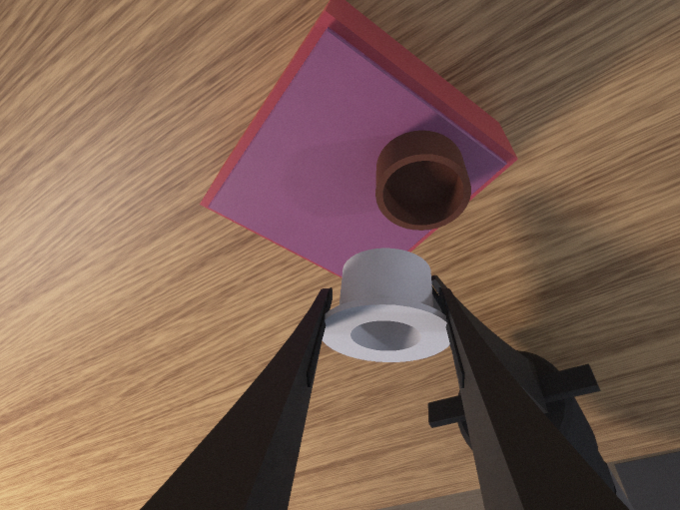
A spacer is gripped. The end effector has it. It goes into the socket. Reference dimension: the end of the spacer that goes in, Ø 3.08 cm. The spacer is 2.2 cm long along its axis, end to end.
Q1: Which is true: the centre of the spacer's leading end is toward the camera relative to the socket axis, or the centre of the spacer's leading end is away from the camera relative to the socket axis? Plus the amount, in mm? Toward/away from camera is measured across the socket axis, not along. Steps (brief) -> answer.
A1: Leading end at [386, 273], socket at [423, 194]
Gap along the axis ≈ 28.3 mm
Pushed straight in, it lands at [386, 220]
Its miss has a component of 23.6 px away from the camera
Scale that way ≈ 1.96 px/mm
Offset = 23.6 / 1.96 = 12.0 mm
Final answer: 12.0 mm away
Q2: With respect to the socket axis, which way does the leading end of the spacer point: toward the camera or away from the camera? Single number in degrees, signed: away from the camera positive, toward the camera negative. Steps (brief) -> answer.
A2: Leading end at [386, 273]
20 mm back along its center line: [385, 329]
If it were straight, that would be at [387, 323]
The difference has a component of 7.1 px away from the camera
At about 1.98 px/mm, that's 7.1 / 1.98 = 3.6 mm
Its back end leans asin(3.6 / 20) = 10° that way, so its leading end points toward the camera
Final answer: -10
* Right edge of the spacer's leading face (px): [430, 272]
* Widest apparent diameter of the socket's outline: 81 px
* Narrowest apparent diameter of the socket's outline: 64 px
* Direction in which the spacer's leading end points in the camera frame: [0.04, -0.71, 0.70]
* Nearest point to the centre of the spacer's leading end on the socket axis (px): [430, 246]
